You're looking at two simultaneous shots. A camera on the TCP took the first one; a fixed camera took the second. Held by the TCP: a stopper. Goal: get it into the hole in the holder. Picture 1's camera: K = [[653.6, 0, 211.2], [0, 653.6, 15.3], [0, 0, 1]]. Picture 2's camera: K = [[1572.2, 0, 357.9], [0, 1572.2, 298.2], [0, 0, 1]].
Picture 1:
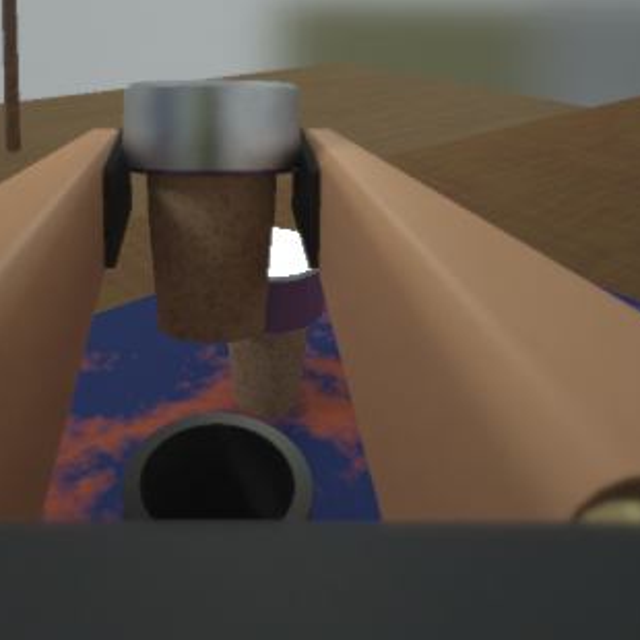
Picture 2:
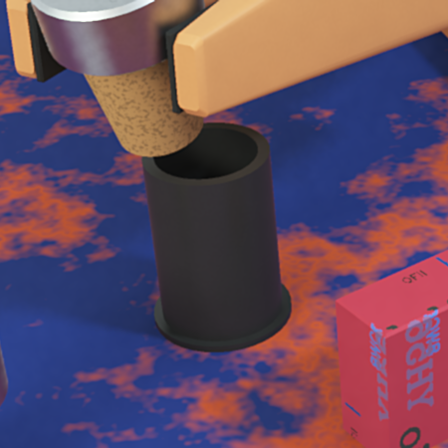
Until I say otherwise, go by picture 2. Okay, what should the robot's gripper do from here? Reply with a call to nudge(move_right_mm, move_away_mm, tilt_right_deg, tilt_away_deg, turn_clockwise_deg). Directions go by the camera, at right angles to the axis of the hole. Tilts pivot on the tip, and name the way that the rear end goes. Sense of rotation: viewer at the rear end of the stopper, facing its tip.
nudge(8.8, 13.1, 9, 12, 0)
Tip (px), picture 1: (211, 325)
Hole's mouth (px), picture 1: (217, 478)
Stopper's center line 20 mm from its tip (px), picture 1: (211, 204)
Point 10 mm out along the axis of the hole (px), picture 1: (217, 414)
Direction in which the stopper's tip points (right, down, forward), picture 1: [0.00, 0.99, -0.16]
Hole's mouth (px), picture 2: (205, 152)
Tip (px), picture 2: (161, 126)
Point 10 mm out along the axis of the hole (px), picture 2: (201, 112)
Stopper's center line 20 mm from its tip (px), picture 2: (135, 51)
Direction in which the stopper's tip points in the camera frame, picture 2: [0.16, 0.67, 0.73]
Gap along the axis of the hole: 14.5 mm
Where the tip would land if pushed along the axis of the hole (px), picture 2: (168, 187)
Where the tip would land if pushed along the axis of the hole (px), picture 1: (211, 406)
